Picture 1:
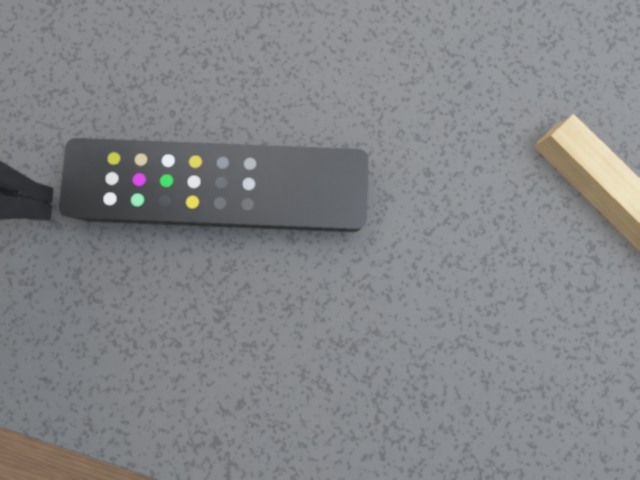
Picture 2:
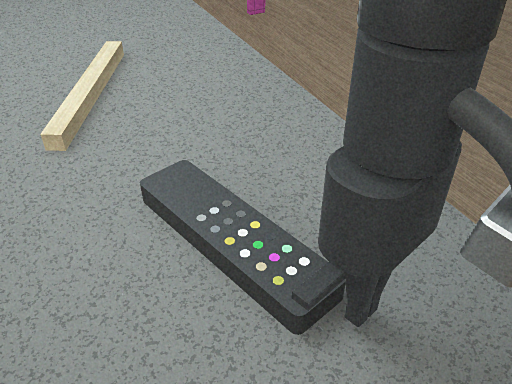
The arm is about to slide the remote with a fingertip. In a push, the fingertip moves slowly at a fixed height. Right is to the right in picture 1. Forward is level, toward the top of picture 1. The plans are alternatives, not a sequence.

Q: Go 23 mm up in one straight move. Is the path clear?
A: Yes

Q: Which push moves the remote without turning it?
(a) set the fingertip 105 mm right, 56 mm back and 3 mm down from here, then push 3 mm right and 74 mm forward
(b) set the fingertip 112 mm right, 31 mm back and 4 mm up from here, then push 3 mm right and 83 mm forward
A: (a)

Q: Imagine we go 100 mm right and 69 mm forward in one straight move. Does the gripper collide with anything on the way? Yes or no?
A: Yes

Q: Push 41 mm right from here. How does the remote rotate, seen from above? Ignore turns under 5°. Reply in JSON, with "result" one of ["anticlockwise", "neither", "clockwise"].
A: {"result": "neither"}

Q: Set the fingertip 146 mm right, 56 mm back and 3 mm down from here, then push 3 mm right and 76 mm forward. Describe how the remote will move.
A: It slides, and turns counterclockwise by about 25° (seen from above).

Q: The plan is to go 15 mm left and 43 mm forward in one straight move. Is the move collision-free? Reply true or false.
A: true

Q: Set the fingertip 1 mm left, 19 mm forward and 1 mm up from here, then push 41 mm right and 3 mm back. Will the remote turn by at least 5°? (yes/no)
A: no

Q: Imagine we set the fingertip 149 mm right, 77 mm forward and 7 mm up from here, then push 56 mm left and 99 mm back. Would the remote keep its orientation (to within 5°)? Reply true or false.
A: false

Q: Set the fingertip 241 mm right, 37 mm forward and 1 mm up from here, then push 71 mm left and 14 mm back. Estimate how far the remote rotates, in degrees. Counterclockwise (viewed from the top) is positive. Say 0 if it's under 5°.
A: 0
